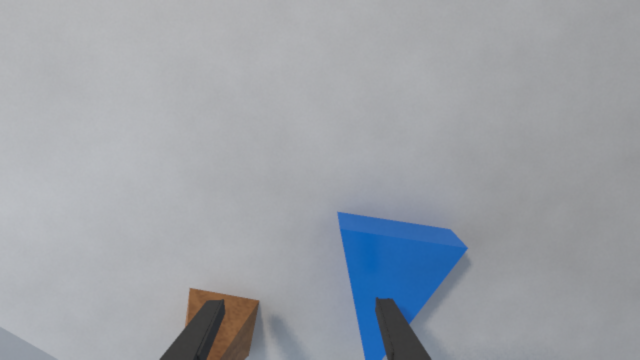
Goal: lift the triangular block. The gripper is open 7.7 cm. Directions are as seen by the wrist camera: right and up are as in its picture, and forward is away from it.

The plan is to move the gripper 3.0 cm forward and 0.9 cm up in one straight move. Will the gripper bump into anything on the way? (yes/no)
yes

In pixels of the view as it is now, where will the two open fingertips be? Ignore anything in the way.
(239, 272) and (366, 271)

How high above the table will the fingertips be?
1.1 cm

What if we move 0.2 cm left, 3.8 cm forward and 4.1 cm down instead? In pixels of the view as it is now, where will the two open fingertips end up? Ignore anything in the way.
(239, 347) and (361, 346)

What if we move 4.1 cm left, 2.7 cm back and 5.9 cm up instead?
(110, 192) and (289, 190)
